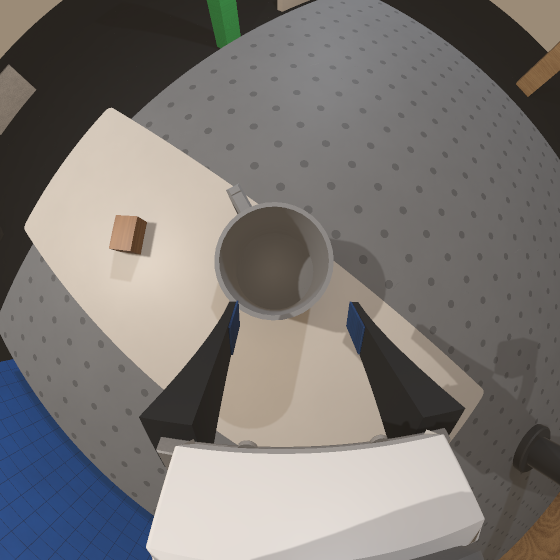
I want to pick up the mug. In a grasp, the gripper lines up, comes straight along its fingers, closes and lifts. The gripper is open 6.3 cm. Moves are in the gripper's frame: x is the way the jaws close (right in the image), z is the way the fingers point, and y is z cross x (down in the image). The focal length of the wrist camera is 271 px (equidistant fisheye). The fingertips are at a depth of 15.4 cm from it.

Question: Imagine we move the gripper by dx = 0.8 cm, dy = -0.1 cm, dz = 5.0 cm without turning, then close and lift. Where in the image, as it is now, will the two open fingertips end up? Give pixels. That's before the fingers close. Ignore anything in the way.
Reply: (259, 280) and (342, 281)

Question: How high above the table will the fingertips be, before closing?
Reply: 7.4 cm

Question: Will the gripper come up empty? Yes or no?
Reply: No
